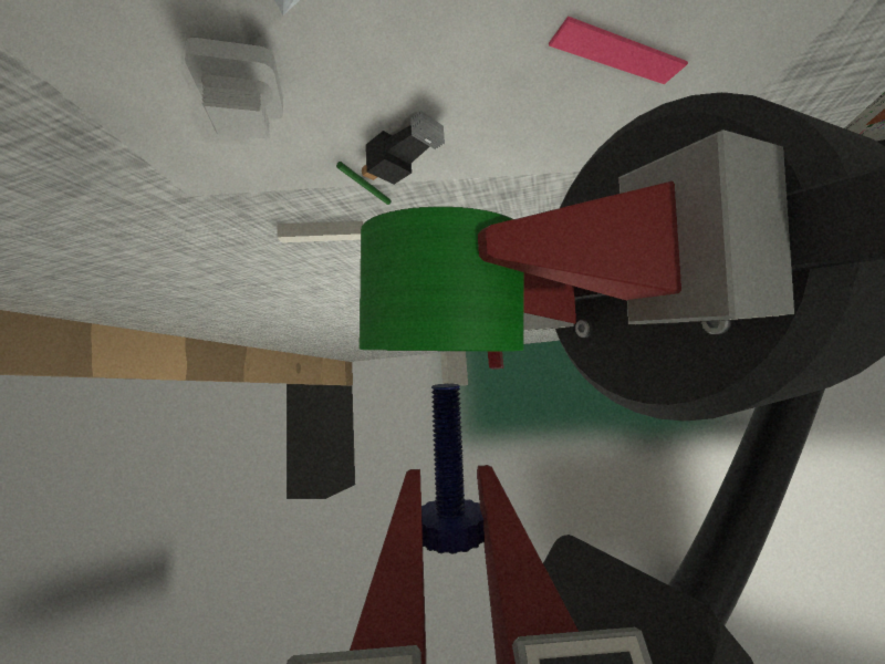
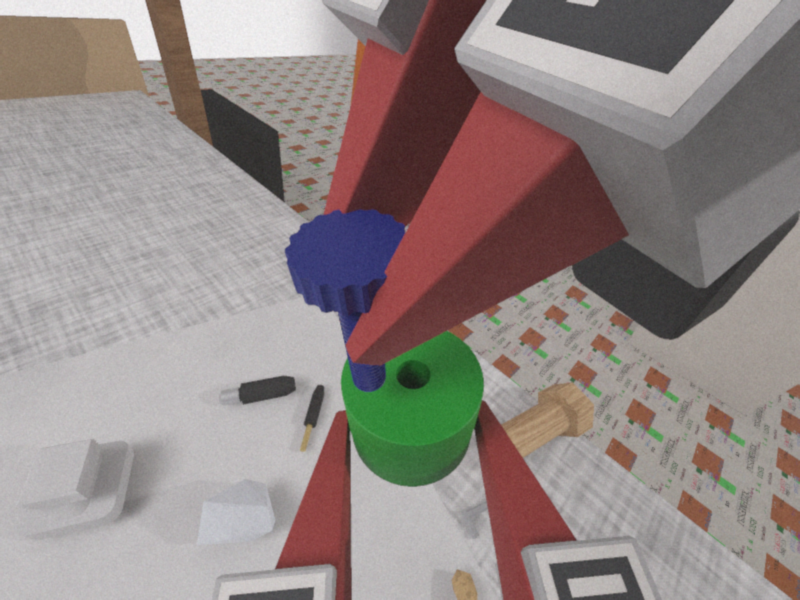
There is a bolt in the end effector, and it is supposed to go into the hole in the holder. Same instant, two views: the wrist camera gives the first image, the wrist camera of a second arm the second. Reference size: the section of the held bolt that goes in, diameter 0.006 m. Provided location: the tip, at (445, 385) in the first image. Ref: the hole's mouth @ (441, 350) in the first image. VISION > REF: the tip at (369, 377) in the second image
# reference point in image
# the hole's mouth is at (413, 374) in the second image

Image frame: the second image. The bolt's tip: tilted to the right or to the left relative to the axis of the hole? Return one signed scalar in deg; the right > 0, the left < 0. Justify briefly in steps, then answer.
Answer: Tip at (369, 377)
20 mm back along its center line: (357, 300)
If it were straight, that would be at (358, 294)
The difference has a component of 0.9 px to the left
At about 7.42 px/mm, that's 0.9 / 7.42 = 0.1 mm
Its rear end leans asin(0.1 / 20) = 0° that way
So: 0
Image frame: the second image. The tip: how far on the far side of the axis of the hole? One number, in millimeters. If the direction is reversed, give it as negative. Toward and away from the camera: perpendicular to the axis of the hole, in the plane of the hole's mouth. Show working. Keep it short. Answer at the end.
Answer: The second image: tip at (369, 377), hole at (413, 374)
The first image: tip at (445, 385), hole at (441, 350)
Let g be the gap along the axis, d the offset away from the second image's camera, and s the offset to the right in the second image
s ≈ -8.2 mm
In the second image it looks -0.8 mm out along the axis: 0.56 g + 0.82 d + 0.08 s = -0.8
In the first image it looks 7.1 mm out along the axis: 1.0 g + 0.01 s = 7.1
Solving: g = 7.2 mm, d = -5.1 mm
So: -5.1
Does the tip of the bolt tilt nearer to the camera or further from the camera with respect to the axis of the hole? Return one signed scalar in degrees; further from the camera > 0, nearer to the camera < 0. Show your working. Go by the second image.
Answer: If it were straight, the bolt would be seen about 34° from end-on
It's seen about 31° from end-on
Its rear end leans 34 - 31 = 3° nearer to the camera, so its tip points further from the camera
So: 3
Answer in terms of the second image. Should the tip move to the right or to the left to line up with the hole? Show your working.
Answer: Tip at (369, 377), hole at (413, 374)
Gap along the axis ≈ 7.2 mm
Pushed straight in, it lands at (372, 398)
Its miss has a component of 42.0 px to the left
Scale that way ≈ 5.13 px/mm
Offset = 42.0 / 5.13 = 8.2 mm
So: Right
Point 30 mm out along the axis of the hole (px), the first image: (440, 523)
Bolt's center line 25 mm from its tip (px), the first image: (450, 510)
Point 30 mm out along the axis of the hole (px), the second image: (415, 253)
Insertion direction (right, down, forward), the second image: [0.01, 0.72, 0.70]
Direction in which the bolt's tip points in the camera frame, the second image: [0.02, 0.68, 0.74]
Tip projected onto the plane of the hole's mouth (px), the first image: (445, 349)
